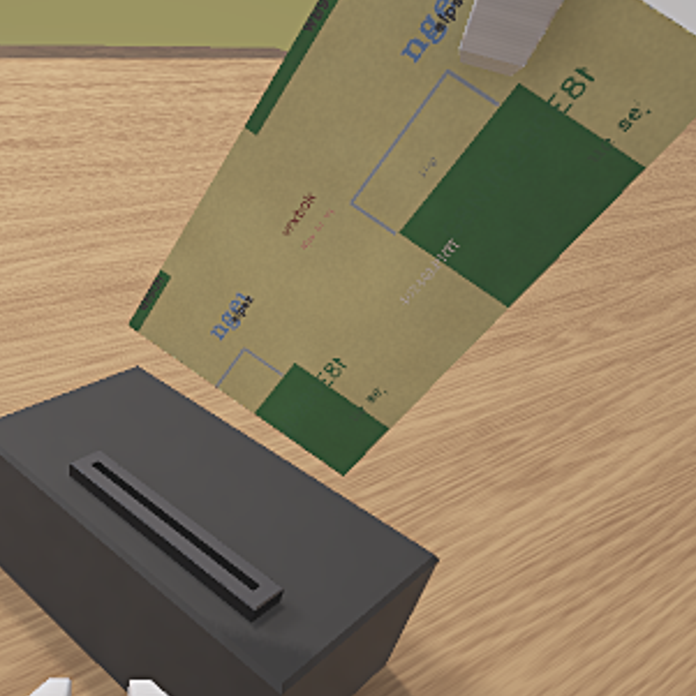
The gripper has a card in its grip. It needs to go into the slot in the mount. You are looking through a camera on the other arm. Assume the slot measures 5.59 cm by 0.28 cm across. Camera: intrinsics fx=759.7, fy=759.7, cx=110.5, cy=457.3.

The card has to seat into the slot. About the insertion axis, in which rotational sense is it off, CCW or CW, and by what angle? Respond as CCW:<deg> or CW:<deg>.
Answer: CCW:25
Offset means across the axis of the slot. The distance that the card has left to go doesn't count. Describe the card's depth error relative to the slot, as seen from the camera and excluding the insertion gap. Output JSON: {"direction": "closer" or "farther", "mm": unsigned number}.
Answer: {"direction": "closer", "mm": 6.0}
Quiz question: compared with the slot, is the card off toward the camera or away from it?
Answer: Toward it
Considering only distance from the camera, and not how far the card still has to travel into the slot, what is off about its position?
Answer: It is too close to the camera
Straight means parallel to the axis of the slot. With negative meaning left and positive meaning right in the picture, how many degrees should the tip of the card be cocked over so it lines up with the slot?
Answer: 20°
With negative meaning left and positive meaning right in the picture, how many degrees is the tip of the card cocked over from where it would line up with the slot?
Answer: -20°
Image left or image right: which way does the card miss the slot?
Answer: Image right
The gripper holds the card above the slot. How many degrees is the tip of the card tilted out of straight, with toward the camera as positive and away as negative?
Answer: -2°
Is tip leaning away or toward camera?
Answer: away
